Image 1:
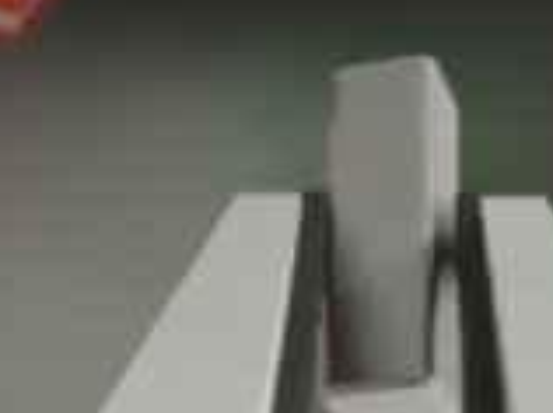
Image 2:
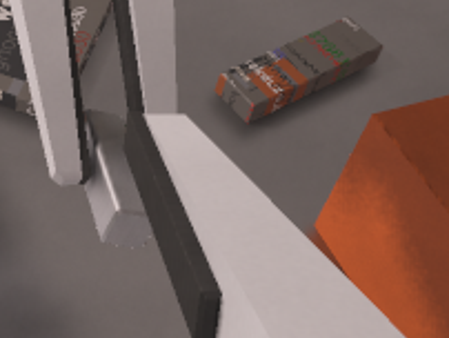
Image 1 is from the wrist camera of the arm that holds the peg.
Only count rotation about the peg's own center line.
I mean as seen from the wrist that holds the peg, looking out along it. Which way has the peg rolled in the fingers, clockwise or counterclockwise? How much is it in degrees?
counterclockwise, 17°
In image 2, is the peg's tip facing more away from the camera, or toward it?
toward
